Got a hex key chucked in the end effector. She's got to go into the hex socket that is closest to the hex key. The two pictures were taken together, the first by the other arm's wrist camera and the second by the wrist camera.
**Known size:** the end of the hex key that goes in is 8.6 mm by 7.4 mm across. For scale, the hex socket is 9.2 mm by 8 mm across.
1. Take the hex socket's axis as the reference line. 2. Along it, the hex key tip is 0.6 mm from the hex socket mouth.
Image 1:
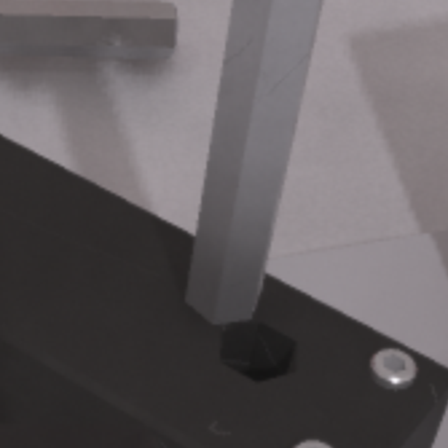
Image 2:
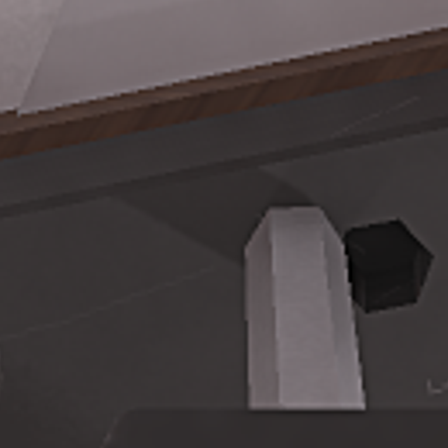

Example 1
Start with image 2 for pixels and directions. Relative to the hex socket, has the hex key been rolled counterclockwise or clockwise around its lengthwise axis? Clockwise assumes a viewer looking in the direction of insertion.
clockwise
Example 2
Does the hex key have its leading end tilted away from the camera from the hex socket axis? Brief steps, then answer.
If it were straight, the hex key would be seen about 19° from end-on
It's seen about 25° from end-on
Its rear end leans 25 - 19 = 6° away from the camera, so its leading end points towards the camera
Answer: no
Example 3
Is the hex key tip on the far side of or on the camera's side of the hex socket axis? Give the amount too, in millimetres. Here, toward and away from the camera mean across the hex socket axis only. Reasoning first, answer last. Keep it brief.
Image 2: leading end at [294, 244], hex socket at [381, 266]
Image 1: leading end at [222, 299], hex socket at [258, 351]
Let g be the gap along the axis, d the offset away from image 2's camera, and s the offset to the right in image 2
s ≈ -7.6 mm
In image 2 it looks -2.3 mm out along the axis: 0.34 g + 0.94 d + 0.06 s = -2.3
In image 1 it looks 4.7 mm out along the axis: 0.71 g - 0.59 d - 0.39 s = 4.7
Solving: g = 0.6 mm, d = -2.2 mm
Answer: 2.2 mm to the camera's side
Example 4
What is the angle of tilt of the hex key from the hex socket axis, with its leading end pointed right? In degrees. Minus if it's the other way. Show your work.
Leading end at [294, 244]
20 mm back along its center line: [302, 352]
If it were straight, that would be at [289, 329]
The difference has a component of 13.9 px right
At about 12.84 px/mm, that's 13.9 / 12.84 = 1.1 mm
Its rear end leans asin(1.1 / 20) = 3° that way, so its leading end points left
Answer: -3
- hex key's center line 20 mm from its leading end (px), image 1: [246, 171]
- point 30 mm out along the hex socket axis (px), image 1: [311, 129]
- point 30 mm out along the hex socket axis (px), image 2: [388, 404]
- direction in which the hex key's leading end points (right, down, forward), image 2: [-0.05, -0.43, 0.90]
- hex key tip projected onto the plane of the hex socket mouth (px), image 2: [294, 242]
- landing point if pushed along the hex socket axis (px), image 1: [221, 302]
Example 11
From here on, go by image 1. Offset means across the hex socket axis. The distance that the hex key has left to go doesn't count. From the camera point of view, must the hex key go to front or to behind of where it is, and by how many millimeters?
To front, 6.2 mm
